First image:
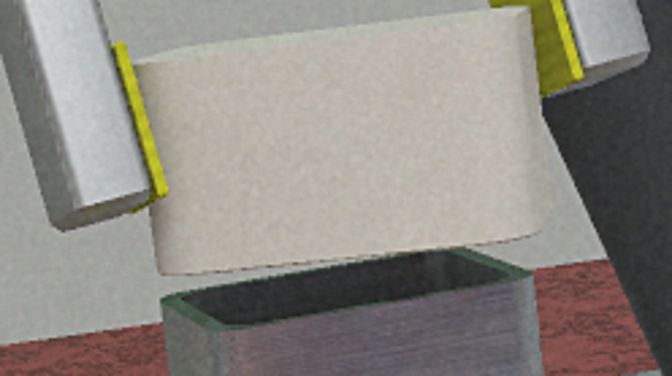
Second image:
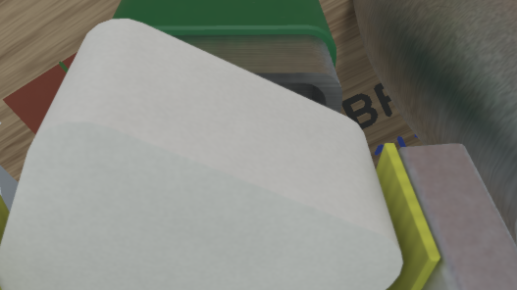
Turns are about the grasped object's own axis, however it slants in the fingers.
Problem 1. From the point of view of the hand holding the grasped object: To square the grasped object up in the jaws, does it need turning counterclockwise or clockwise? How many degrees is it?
27° counterclockwise
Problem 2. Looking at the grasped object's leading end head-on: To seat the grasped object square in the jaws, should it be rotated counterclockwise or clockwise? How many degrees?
27° clockwise
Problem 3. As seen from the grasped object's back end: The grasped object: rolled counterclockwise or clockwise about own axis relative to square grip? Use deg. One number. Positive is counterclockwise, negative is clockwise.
-27
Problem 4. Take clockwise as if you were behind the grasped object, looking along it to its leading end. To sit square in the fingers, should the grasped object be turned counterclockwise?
Yes
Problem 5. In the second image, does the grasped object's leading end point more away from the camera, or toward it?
Away
